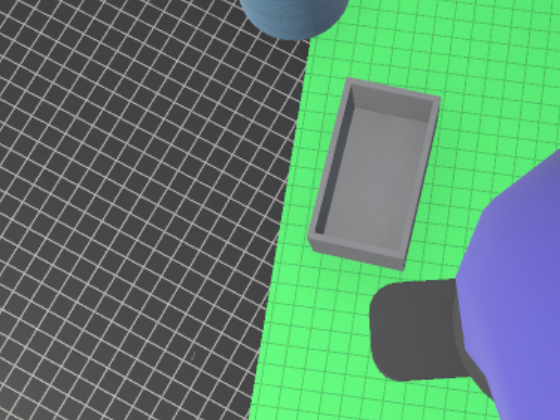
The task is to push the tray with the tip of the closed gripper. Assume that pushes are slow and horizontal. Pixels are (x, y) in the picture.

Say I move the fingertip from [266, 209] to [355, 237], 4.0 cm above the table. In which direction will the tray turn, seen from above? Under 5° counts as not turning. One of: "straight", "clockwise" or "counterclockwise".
counterclockwise
